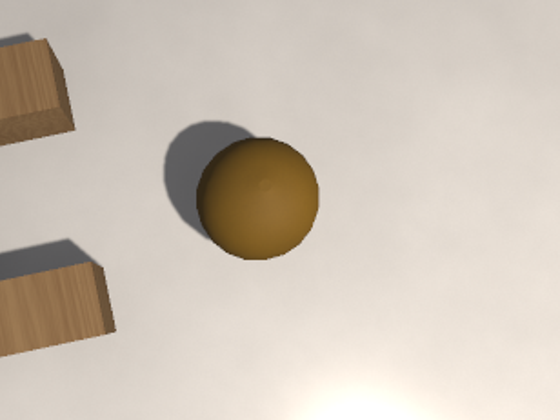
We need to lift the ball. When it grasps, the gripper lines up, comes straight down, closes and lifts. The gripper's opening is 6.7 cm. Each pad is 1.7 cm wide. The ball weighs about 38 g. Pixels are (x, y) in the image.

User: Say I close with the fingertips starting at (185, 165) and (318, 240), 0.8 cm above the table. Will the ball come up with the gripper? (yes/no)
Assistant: yes
